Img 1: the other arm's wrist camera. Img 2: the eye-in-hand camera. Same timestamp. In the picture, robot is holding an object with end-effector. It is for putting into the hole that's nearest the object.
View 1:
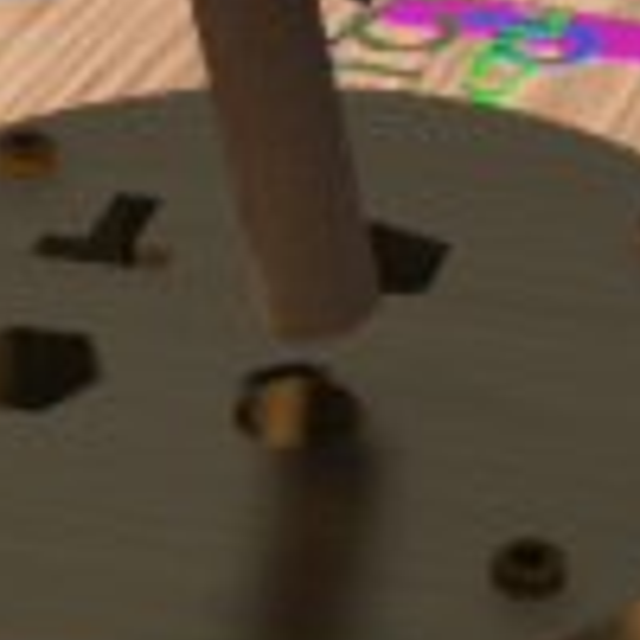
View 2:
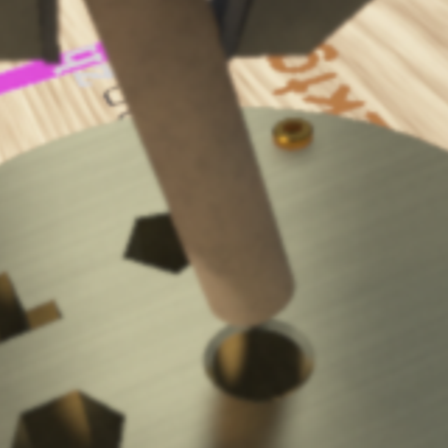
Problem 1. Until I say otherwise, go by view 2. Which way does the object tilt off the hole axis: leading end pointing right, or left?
right
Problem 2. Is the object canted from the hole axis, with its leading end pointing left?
no
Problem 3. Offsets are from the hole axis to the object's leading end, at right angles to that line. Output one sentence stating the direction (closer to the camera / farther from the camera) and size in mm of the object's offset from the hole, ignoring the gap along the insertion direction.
The object is 3.8 mm farther from the camera.
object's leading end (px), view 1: [324, 323]
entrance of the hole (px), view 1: [297, 403]
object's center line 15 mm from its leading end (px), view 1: [288, 156]
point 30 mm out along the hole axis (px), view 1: [279, 79]
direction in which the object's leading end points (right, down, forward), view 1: [0.15, 0.85, 0.51]
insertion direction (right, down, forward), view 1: [-0.01, 0.80, 0.60]
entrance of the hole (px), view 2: [258, 358]
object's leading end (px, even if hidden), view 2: [253, 299]
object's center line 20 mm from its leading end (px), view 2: [206, 167]
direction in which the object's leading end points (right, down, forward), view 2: [0.36, 0.67, 0.65]
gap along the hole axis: 6.0 mm
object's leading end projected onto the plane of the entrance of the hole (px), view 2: [255, 333]
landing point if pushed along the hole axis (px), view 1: [327, 384]
